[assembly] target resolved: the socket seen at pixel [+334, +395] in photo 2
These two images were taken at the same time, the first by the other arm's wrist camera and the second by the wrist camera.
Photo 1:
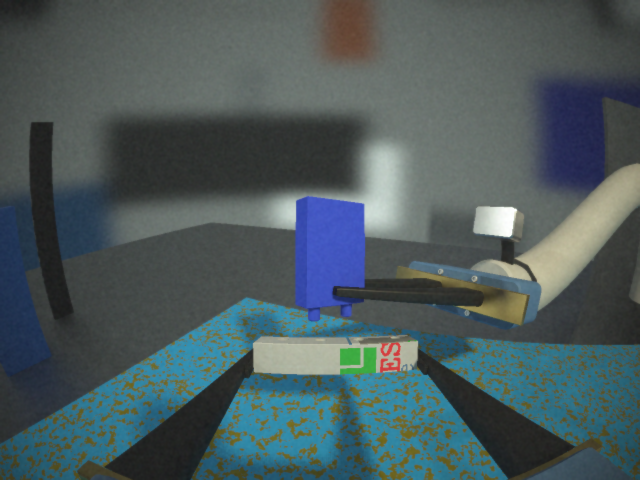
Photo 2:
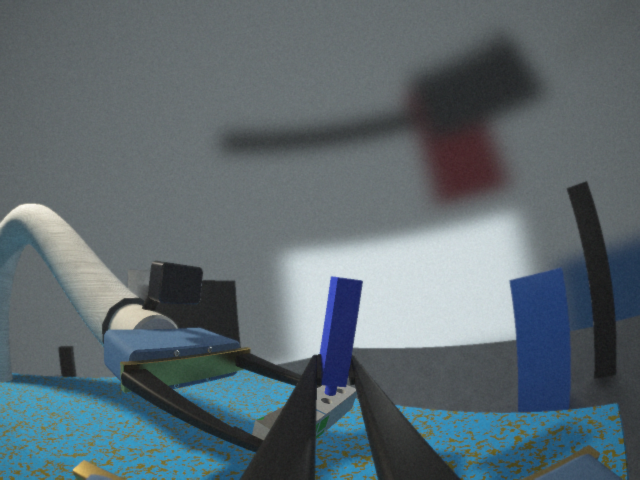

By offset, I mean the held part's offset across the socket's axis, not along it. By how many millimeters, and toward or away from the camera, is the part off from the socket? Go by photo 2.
14.9 mm toward the camera.
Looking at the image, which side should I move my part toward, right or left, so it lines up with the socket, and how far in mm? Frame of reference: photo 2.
Right, 4.8 mm
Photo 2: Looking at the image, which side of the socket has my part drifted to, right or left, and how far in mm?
Left, 4.8 mm
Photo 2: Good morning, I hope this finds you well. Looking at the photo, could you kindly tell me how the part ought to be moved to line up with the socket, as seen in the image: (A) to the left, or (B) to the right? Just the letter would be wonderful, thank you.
B
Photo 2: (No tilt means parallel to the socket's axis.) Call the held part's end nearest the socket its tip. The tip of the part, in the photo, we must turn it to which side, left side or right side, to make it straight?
left
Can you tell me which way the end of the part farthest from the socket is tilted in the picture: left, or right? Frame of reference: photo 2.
Left
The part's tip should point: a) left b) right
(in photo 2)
a
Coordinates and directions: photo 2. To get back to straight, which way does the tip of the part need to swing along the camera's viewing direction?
Away from the camera
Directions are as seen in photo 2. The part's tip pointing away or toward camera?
toward
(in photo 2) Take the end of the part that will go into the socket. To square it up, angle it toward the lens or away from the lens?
Away from the lens
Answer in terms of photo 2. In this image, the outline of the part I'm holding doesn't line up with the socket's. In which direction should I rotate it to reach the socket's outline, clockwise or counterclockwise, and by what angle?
Clockwise, 31°.
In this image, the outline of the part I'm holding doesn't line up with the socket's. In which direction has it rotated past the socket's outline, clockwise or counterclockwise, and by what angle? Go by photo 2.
Counterclockwise, 31°.
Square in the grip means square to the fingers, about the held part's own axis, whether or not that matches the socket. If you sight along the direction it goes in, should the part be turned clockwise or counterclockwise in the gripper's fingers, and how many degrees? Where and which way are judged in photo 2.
Clockwise, 3 degrees
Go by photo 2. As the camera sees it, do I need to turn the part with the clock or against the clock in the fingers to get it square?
with
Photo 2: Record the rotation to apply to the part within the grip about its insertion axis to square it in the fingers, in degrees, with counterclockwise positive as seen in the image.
-3°
